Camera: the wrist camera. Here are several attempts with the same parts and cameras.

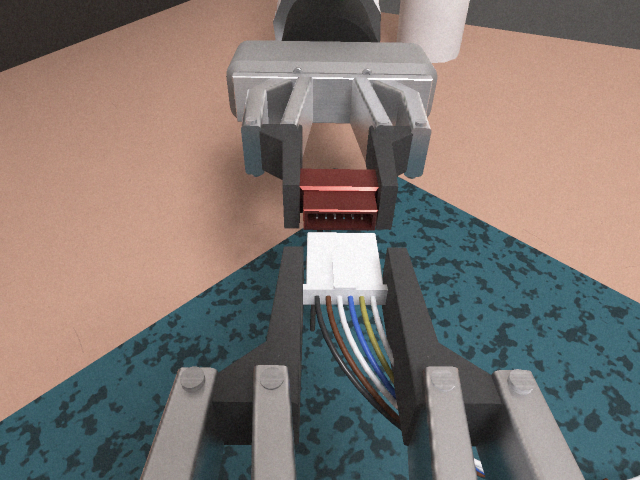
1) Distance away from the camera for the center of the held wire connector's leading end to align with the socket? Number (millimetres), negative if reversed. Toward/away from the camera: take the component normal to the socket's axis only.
0.0
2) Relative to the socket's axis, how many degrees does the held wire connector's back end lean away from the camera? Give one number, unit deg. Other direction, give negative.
0
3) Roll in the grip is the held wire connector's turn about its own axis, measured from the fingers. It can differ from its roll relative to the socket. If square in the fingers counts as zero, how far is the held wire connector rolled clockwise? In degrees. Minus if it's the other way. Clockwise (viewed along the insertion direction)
0
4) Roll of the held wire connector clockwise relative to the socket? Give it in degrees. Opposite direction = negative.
0
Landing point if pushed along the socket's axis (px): (339, 220)
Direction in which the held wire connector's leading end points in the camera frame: [0.00, -0.65, 0.76]

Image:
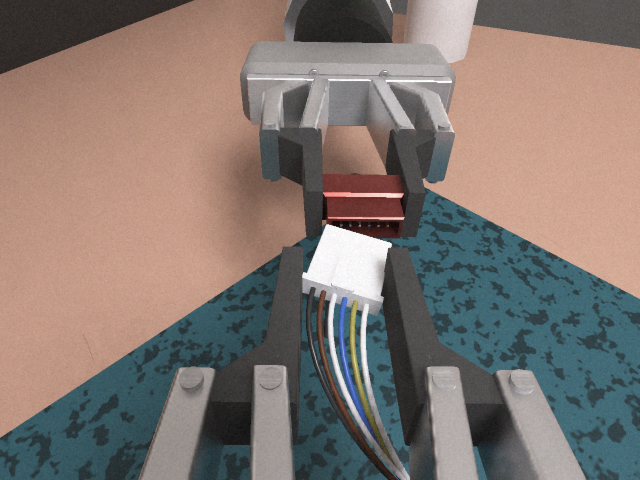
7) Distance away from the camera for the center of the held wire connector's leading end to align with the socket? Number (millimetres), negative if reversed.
-0.3
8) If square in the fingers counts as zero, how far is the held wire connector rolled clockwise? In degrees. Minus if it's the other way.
+8
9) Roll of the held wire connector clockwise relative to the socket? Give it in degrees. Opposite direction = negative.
+8
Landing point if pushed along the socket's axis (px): (356, 230)
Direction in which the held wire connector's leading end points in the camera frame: [0.26, -0.64, 0.72]

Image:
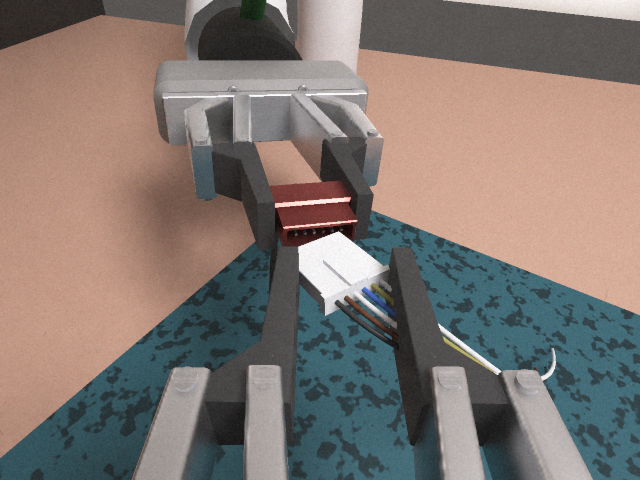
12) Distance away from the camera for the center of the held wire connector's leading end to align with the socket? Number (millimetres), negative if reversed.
-0.5
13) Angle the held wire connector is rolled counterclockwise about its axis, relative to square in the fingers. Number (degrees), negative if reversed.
+2
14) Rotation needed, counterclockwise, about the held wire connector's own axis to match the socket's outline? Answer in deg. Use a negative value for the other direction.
-3
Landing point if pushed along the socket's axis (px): (308, 241)
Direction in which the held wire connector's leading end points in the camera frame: [-0.55, -0.46, 0.70]

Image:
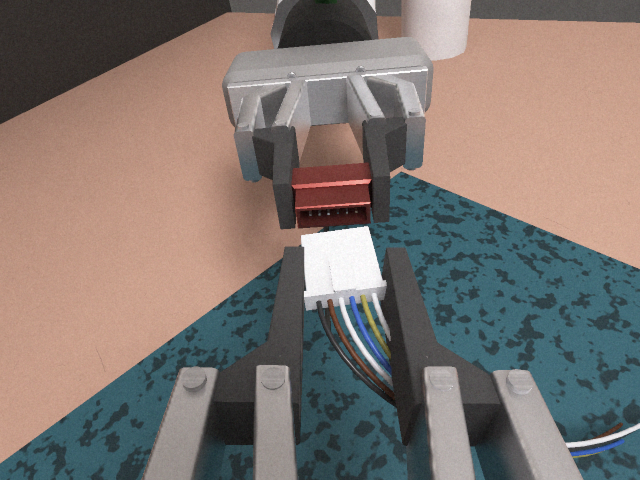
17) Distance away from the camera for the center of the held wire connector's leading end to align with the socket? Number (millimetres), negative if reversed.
-2.0
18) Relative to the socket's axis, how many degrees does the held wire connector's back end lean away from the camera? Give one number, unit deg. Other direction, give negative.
+6
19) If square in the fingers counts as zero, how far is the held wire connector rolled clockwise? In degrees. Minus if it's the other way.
-6
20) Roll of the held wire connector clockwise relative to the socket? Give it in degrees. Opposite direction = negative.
-1
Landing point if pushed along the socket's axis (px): (334, 221)
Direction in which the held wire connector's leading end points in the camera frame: [-0.10, -0.69, 0.71]

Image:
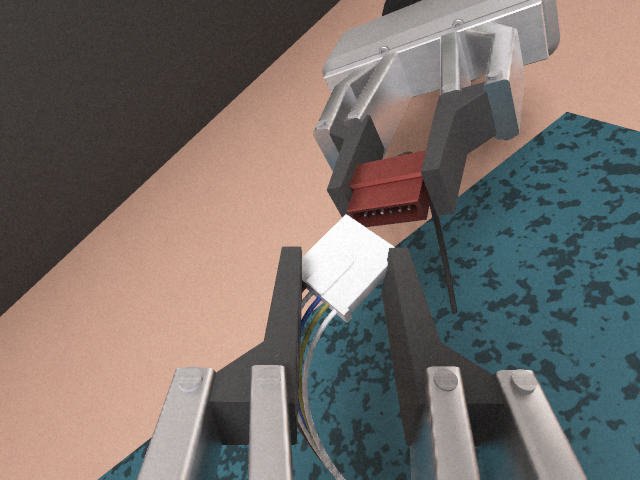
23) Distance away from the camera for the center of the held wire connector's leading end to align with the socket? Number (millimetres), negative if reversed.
+2.7
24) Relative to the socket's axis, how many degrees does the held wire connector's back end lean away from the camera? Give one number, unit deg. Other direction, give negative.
+18
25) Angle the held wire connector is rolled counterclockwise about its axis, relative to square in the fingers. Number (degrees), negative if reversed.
+17
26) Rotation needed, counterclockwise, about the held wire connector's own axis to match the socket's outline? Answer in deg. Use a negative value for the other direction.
+22
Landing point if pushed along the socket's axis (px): (381, 208)
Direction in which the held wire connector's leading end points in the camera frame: [0.69, -0.68, 0.26]

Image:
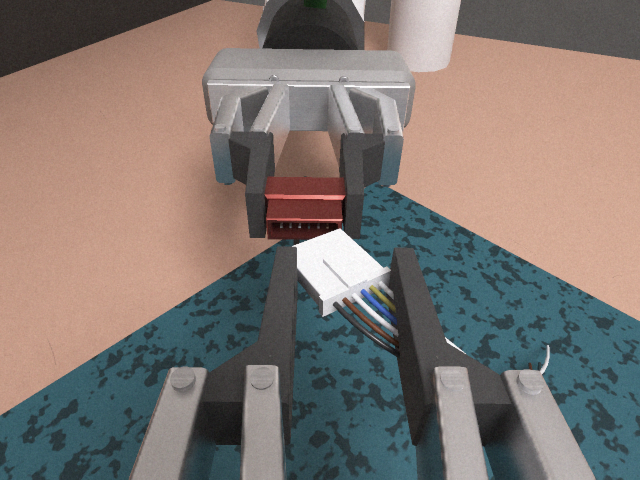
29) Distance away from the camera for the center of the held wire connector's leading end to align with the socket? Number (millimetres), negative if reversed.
-0.7
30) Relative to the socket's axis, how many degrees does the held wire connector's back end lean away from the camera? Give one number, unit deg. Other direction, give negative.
-2
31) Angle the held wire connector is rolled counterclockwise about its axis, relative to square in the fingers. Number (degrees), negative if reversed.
0
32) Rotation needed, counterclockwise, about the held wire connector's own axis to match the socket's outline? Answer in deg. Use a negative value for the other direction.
0
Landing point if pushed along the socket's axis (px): (312, 232)
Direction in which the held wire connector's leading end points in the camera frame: [-0.52, -0.52, 0.67]

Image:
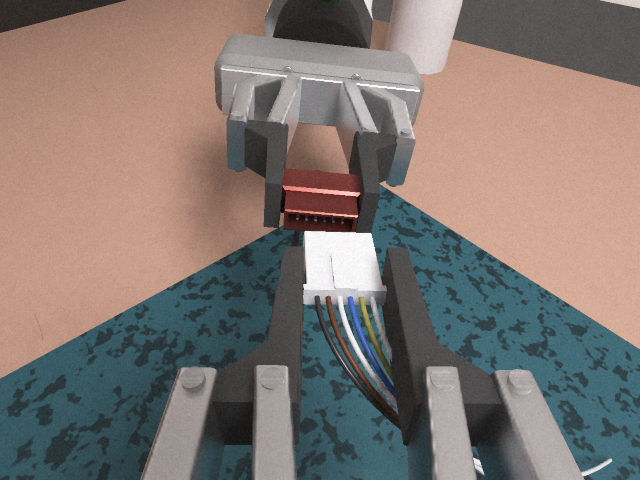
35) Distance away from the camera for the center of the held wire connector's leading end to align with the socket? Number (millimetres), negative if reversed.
+0.7
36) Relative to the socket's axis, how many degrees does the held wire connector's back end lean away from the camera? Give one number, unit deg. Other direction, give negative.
+1
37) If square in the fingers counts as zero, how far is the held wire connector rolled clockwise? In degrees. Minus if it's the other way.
+4
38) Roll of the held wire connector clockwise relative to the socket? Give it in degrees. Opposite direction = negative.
-1
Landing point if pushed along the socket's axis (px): (336, 221)
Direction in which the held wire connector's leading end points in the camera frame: [-0.05, -0.66, 0.75]

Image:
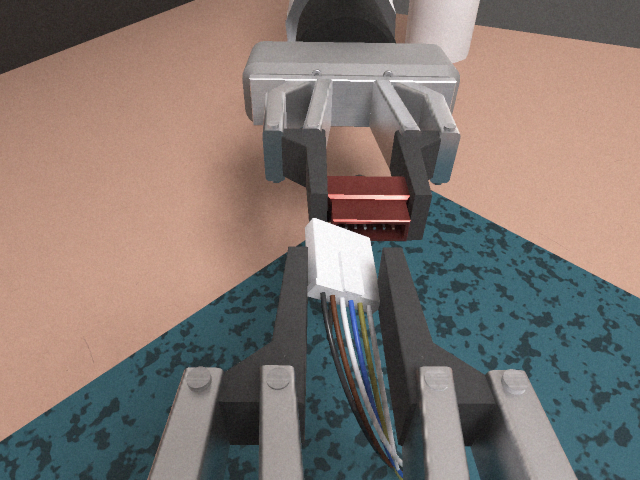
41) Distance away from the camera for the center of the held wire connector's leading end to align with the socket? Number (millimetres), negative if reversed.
+2.4
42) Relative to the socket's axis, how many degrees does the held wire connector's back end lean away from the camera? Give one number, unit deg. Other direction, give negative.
+10
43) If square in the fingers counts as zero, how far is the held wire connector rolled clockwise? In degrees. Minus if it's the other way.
+30
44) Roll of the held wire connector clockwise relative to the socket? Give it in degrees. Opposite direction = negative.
+30
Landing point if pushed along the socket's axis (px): (337, 229)
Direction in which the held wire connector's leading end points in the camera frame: [-0.06, -0.76, 0.65]
